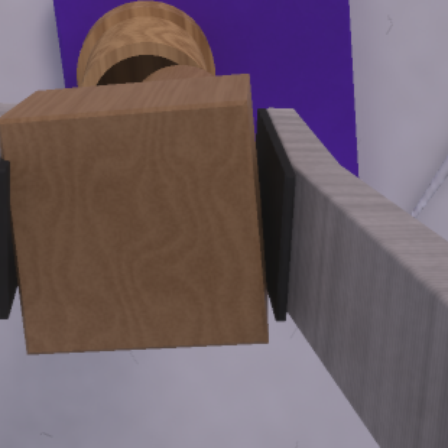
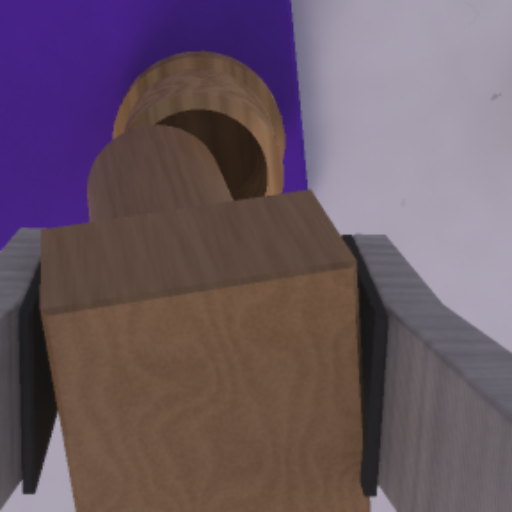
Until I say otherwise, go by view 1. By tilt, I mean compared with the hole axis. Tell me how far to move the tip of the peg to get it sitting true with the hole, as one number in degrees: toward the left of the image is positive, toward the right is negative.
7°

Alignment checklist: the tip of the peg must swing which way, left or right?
left

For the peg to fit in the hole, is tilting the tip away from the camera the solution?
No

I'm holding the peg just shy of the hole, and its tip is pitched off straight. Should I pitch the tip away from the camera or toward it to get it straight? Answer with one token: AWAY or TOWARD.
TOWARD

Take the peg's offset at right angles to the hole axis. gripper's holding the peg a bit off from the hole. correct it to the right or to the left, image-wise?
to the left
